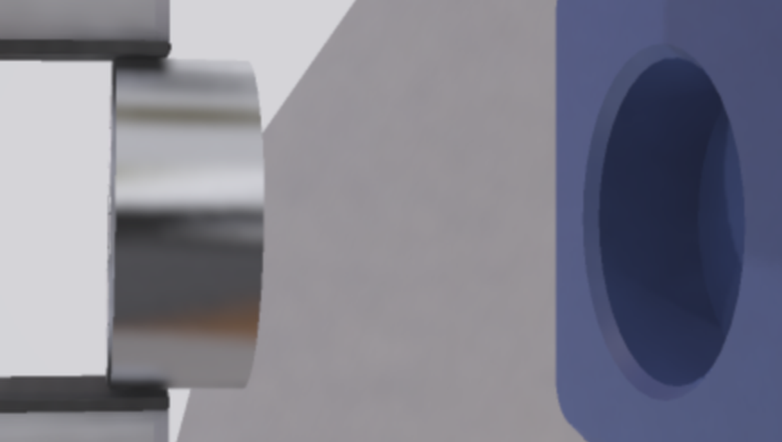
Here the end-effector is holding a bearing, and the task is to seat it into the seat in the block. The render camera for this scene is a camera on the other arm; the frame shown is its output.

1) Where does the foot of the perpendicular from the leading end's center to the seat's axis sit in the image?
(245, 222)
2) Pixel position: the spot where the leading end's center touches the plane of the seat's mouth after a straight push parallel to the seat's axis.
(639, 223)
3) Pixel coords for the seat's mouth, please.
(652, 221)
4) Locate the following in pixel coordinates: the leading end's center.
(242, 224)
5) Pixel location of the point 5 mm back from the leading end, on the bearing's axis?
(172, 223)
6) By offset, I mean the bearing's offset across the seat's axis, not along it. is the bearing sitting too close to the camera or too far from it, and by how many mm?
too far from the camera, 2.1 mm
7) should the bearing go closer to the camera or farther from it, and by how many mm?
closer to the camera, 2.1 mm
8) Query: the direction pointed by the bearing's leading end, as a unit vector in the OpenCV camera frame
[0.99, 0.02, 0.11]
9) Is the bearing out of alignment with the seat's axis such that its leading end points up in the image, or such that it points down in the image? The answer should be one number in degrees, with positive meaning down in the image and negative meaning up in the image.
1
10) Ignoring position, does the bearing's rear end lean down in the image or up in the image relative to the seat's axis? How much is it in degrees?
1° up
